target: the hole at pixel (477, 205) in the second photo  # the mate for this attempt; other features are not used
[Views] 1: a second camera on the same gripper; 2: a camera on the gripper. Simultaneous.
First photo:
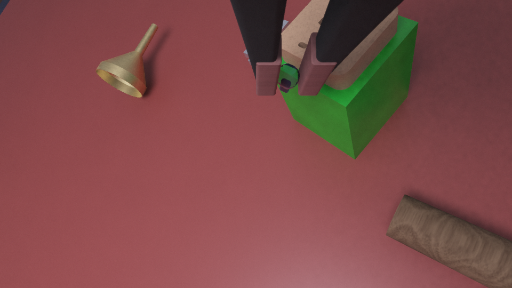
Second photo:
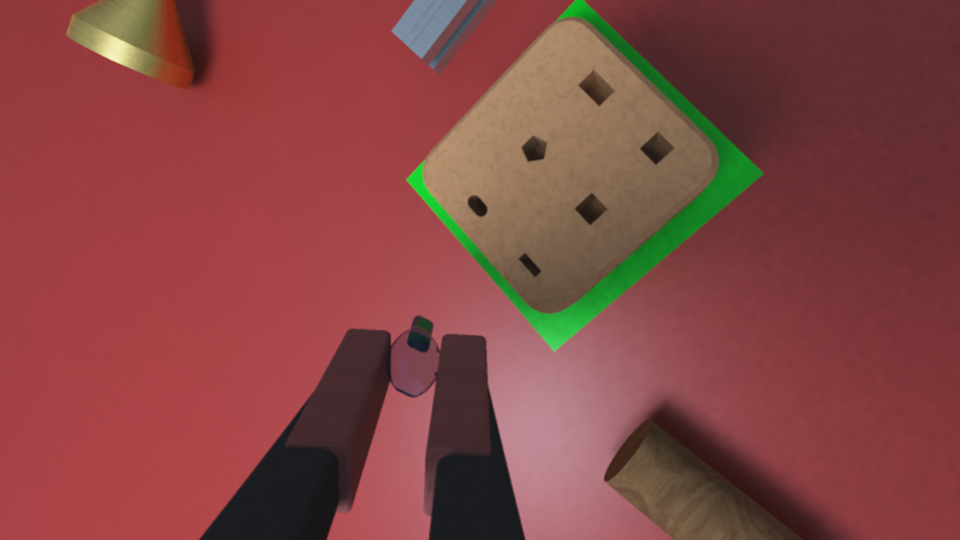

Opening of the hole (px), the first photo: (302, 45)
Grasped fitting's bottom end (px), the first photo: (284, 89)
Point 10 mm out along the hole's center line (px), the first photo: (299, 33)
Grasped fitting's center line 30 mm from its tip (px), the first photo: (289, 69)
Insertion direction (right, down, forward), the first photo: [0.33, 0.40, 0.85]
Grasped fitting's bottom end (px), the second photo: (423, 322)
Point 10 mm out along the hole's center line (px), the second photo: (464, 201)
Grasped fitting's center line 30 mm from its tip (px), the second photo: (408, 384)
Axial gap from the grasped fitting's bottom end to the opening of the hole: 0.0022 m
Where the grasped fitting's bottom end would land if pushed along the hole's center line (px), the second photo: (426, 321)
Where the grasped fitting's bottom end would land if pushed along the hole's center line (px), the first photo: (285, 91)
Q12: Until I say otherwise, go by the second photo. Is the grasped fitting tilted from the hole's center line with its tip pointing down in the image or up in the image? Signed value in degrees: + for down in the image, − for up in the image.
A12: -18.2
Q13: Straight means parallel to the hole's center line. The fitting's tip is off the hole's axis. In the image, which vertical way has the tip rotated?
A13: Up
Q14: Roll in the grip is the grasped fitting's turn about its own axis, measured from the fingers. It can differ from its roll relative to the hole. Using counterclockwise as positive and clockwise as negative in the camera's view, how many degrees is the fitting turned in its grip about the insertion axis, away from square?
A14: -25.7°
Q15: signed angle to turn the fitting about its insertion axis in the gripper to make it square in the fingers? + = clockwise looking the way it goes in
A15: -25.7°
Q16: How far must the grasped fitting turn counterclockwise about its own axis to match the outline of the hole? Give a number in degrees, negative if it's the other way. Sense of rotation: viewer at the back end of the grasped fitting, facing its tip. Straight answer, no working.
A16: -15.7
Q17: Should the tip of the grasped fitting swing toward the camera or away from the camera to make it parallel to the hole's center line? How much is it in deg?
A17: Toward, 17.7°
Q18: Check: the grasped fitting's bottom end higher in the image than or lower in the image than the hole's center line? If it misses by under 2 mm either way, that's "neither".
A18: Lower
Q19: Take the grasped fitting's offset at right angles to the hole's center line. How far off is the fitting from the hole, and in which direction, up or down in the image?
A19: 29.7 mm down
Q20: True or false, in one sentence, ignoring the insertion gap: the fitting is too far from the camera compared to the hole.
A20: True, it is too far from the camera.
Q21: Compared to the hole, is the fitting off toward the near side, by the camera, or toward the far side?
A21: Toward the far side, 15.0 mm.
